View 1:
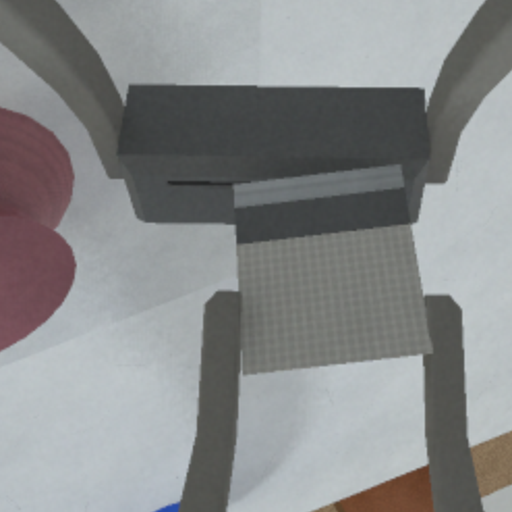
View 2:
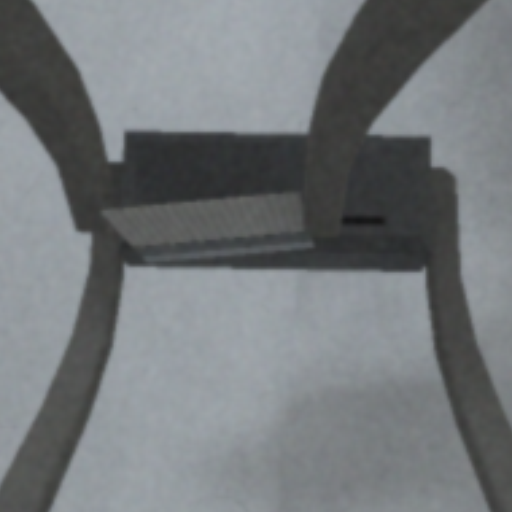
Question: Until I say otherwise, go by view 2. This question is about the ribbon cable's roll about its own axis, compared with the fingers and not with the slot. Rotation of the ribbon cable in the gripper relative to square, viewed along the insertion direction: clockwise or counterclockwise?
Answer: Counterclockwise
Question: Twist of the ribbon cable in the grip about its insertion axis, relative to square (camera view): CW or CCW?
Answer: CCW
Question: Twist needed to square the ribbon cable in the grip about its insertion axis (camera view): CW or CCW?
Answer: CW
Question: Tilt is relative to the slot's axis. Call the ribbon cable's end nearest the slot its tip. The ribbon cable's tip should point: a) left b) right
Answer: a
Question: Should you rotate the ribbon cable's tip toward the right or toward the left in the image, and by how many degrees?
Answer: Toward the left, 6°
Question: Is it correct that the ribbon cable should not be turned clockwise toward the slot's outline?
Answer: No
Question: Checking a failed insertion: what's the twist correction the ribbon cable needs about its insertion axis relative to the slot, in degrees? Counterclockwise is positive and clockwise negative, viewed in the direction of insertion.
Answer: -5°
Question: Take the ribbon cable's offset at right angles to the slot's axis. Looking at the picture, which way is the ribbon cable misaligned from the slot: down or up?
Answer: Down
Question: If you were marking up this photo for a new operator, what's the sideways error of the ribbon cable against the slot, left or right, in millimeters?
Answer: Left, 10.4 mm
